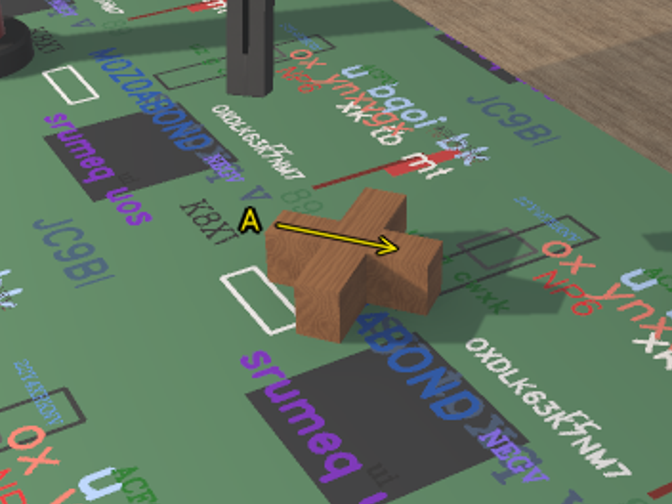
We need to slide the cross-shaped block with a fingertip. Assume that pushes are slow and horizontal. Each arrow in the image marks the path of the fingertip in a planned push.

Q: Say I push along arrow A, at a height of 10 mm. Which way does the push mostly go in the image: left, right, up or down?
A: right

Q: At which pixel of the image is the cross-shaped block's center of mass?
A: (353, 261)

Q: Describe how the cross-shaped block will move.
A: It slides, and turns clockwise by about 35° (seen from above).
